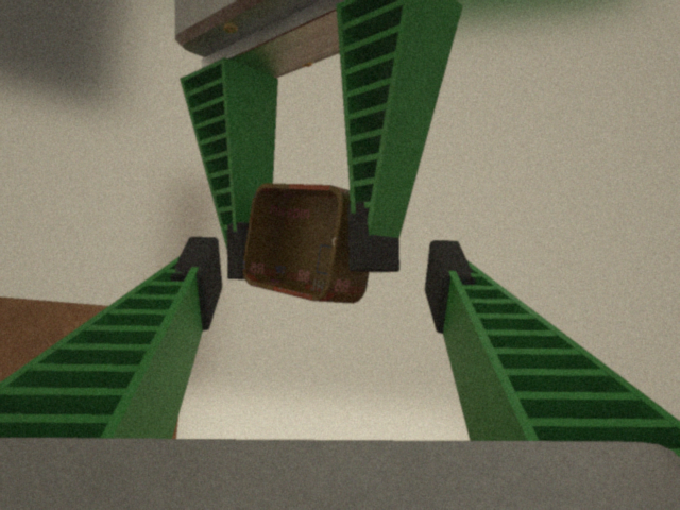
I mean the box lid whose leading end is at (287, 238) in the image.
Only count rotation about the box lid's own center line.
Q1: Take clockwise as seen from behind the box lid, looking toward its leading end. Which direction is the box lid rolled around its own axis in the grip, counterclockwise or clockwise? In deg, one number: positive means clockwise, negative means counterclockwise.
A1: -11
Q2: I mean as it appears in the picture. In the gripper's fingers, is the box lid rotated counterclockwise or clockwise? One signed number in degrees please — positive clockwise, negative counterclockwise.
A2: 11
